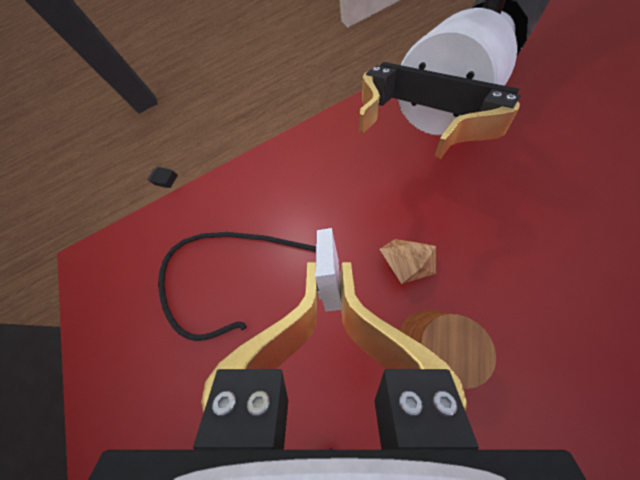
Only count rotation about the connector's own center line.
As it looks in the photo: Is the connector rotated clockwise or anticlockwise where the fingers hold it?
Anticlockwise

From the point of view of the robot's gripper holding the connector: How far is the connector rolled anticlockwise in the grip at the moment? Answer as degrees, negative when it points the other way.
11

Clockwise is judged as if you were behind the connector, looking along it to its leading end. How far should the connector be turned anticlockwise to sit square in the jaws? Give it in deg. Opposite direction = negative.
-11
